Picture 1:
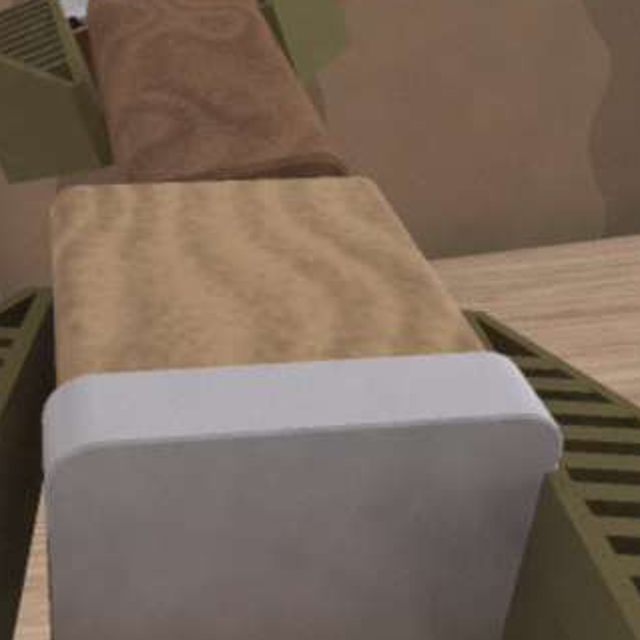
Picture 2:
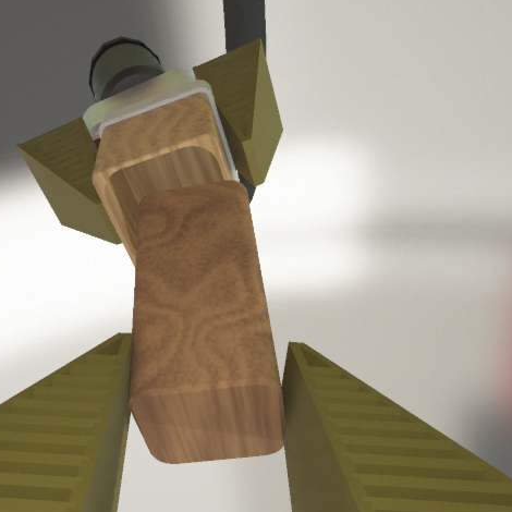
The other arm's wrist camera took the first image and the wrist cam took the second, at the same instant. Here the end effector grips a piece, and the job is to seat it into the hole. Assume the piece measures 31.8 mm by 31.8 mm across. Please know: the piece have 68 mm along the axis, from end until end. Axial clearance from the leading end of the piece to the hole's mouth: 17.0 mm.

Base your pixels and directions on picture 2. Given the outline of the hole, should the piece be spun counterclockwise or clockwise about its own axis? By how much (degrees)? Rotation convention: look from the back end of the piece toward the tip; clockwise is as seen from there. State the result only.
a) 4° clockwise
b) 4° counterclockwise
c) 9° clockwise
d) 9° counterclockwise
d
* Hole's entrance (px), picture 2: (172, 209)
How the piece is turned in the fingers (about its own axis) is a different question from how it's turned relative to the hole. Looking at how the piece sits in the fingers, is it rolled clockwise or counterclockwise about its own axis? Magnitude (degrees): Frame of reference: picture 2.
Counterclockwise, 12°
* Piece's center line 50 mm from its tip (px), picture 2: (206, 360)
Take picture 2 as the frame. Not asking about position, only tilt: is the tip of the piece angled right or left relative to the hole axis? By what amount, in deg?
Right, 1°
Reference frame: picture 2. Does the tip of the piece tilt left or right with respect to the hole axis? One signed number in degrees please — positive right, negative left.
1
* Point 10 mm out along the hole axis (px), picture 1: (199, 278)
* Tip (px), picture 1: (248, 255)
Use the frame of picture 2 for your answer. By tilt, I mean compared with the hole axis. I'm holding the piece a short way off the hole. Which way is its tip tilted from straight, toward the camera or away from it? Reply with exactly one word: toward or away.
toward
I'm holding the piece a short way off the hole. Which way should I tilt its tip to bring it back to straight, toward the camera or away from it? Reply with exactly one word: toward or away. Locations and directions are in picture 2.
away
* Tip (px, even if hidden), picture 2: (198, 227)
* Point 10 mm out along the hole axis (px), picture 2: (172, 225)
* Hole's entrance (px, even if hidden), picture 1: (211, 319)
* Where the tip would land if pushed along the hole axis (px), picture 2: (195, 199)
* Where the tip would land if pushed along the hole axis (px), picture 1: (272, 320)
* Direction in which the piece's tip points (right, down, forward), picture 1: [0.18, 0.58, -0.79]
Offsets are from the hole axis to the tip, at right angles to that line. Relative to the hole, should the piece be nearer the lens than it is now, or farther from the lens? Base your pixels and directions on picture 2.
Farther
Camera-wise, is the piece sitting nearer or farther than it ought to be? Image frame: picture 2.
nearer
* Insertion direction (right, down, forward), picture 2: [0.00, -0.62, 0.79]
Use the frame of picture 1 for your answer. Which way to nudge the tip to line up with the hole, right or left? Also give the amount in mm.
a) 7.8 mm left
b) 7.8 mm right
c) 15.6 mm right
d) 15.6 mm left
a
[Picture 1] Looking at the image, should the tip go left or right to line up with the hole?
Left
